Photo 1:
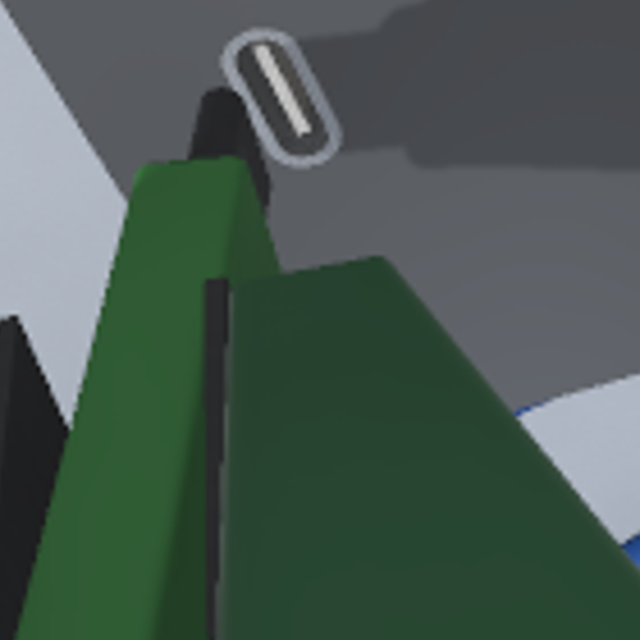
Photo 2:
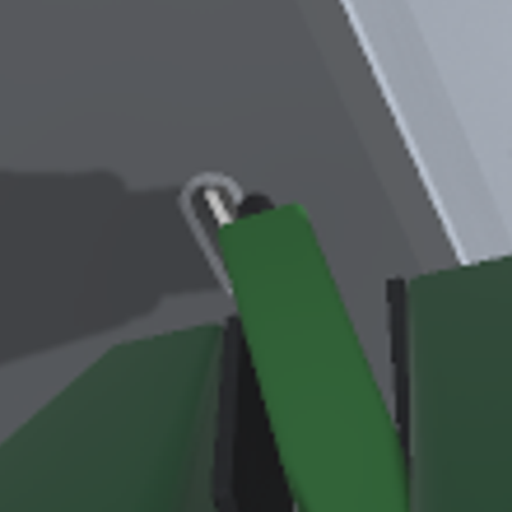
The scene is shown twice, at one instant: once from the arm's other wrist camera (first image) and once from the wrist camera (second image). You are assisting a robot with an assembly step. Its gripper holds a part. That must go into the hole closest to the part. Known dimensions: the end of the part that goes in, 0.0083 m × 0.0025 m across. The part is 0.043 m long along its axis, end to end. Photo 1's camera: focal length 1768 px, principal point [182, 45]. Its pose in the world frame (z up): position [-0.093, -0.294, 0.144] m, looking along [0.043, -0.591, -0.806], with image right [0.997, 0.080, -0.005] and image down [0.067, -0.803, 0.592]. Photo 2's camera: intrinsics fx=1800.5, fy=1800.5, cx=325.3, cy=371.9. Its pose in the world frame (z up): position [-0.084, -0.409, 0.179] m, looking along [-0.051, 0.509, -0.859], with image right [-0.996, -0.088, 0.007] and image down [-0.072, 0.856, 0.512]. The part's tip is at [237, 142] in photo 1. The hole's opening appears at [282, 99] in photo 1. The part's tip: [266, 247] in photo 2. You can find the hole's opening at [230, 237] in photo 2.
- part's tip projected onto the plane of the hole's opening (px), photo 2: [267, 228]
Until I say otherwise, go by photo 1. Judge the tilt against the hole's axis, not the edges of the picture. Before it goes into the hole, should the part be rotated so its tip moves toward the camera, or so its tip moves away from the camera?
It should be rotated so its tip moves away from the camera.
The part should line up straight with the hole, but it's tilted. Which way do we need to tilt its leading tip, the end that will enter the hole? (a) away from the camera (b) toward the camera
a
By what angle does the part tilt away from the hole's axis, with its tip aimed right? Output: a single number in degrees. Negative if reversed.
9
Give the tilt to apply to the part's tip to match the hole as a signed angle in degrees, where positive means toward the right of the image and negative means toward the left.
-9°
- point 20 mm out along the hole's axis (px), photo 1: [300, 366]
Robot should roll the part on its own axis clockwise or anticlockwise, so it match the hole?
anticlockwise
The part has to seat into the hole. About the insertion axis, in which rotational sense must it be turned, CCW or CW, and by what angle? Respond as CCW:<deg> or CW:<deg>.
CCW:10
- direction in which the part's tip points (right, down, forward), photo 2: [-0.16, -0.45, 0.88]
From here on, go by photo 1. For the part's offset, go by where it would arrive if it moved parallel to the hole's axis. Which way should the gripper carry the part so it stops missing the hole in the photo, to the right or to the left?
It should carry it to the right.
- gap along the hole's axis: 2.9 mm
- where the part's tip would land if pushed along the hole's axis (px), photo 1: [236, 108]
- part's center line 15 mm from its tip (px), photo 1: [194, 355]
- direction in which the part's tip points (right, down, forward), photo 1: [0.16, -0.64, 0.75]
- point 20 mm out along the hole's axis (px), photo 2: [217, 386]
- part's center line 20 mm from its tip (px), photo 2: [312, 380]
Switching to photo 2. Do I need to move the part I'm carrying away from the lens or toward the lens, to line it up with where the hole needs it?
I need to move it away from the lens.
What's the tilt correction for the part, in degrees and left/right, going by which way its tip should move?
9° right
